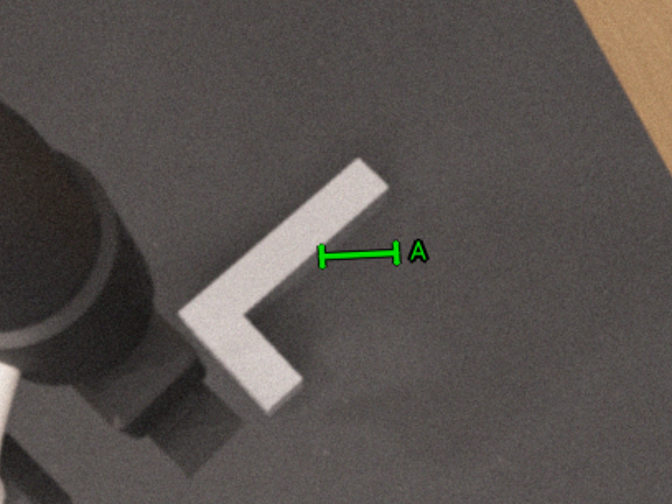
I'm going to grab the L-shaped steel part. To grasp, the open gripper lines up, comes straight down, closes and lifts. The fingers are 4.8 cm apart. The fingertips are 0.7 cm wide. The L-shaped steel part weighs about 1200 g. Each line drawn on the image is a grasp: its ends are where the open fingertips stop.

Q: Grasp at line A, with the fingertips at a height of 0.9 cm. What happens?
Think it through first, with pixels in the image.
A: Open fingertips: [321, 256] and [396, 252]
Way in: a finger hits the L-shaped steel part at [320, 239].
Answer: A finger hits the L-shaped steel part on the way in.
